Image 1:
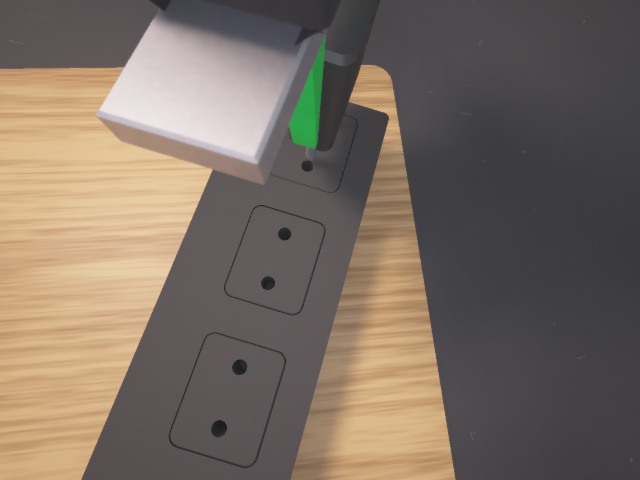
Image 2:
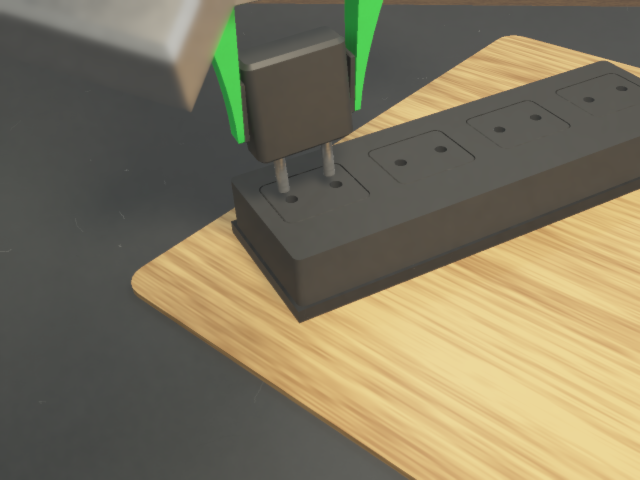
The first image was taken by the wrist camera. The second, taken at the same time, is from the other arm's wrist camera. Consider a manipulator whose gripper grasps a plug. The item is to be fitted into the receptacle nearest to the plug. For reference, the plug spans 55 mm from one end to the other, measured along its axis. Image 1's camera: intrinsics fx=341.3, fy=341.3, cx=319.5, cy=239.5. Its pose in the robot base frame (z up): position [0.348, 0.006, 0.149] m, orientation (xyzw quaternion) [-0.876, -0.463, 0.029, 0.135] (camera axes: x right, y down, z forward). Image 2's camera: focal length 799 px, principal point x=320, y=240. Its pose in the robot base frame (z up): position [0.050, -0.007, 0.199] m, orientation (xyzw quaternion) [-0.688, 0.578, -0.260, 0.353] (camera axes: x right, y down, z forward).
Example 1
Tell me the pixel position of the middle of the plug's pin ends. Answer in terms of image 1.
x=318, y=134

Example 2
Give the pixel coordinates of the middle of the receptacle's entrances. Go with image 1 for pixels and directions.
x=314, y=145

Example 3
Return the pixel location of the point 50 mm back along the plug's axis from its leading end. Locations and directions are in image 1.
x=340, y=16

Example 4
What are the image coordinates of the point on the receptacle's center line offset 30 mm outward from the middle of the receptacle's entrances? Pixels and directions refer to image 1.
x=320, y=95

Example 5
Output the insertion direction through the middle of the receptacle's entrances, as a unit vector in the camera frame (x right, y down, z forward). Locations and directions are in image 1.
[-0.07, 0.26, 0.96]

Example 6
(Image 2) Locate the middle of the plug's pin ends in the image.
x=307, y=182

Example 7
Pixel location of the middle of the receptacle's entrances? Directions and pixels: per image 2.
x=314, y=191

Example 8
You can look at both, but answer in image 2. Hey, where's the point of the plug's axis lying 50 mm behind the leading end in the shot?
x=289, y=59

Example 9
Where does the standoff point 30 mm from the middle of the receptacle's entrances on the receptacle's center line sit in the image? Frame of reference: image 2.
x=309, y=122

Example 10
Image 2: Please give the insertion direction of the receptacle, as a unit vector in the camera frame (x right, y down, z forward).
[0.05, 0.79, 0.61]

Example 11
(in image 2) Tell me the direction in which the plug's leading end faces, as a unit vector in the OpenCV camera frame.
[0.11, 0.78, 0.61]

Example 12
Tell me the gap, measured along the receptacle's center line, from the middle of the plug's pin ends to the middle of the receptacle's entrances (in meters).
0.0046 m

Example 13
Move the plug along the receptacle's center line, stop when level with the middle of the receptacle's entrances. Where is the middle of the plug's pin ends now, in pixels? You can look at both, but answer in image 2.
x=307, y=192

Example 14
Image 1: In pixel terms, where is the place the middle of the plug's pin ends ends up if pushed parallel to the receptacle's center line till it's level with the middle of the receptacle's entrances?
x=317, y=141

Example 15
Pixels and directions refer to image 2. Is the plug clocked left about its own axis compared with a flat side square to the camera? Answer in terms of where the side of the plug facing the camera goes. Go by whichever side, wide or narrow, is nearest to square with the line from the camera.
no

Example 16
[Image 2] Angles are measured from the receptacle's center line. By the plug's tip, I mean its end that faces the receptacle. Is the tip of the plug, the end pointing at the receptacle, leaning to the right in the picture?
Yes

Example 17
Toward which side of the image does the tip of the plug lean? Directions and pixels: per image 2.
Right

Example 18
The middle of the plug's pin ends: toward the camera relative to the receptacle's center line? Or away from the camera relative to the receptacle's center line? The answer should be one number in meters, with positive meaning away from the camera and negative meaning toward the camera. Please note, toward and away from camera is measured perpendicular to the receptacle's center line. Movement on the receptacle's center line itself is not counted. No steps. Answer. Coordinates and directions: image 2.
-0.0003

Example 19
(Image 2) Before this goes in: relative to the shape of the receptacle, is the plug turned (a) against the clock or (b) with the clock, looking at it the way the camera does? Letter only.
b

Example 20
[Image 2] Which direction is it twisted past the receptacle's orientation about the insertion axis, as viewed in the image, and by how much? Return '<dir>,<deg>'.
clockwise,2

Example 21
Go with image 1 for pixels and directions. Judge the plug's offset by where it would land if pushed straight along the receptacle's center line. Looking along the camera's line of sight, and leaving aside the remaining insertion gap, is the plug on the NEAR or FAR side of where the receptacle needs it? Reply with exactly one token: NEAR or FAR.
FAR
